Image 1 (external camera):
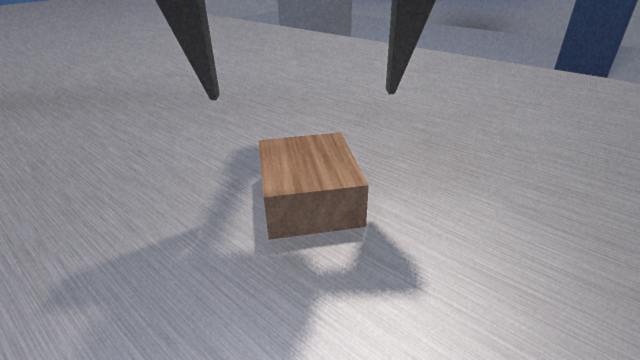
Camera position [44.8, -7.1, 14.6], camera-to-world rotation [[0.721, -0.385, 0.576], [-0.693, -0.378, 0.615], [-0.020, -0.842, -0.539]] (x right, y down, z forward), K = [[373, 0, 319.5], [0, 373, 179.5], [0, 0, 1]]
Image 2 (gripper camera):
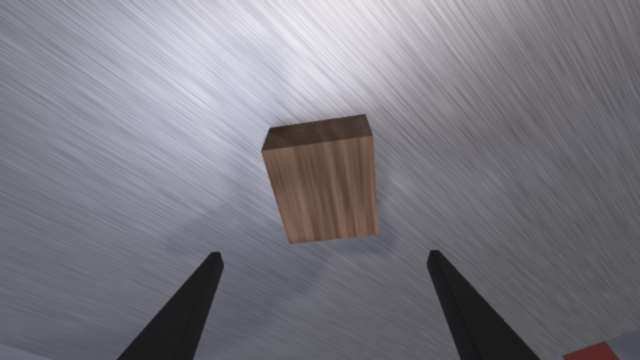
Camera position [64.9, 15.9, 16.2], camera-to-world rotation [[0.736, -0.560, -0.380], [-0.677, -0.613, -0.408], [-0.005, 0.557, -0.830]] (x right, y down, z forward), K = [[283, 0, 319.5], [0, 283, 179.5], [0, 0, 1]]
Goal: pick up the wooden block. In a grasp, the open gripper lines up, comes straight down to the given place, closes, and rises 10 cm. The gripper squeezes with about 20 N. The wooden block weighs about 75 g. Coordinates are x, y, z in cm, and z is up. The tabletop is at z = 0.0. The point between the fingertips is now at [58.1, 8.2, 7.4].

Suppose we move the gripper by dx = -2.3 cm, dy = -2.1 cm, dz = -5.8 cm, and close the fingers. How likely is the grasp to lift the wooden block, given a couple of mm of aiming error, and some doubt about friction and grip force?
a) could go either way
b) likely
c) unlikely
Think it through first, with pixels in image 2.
Open fingertips: [251, 222] and [388, 221]
Their height above the table: 1.6 cm
Way in: clear.
The fingers overlap it by 1.5 cm from their tips.
Width at the pads: 5.9 cm
Once gripped, the pads press on it head-on.
Weight: about 75 g
Center of mass: [325, 182], 3.3 cm horizontally from the middle of where it's gripped
The pads can hold that.
Answer: b

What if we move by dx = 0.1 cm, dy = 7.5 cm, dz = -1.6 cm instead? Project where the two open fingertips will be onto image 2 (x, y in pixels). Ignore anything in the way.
[82, 131] and [318, 128]

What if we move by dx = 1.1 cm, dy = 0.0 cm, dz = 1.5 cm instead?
[227, 275] and [464, 274]

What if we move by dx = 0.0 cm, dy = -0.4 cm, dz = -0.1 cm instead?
[229, 261] and [432, 259]

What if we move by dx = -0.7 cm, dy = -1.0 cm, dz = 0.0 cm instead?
[229, 274] and [425, 273]
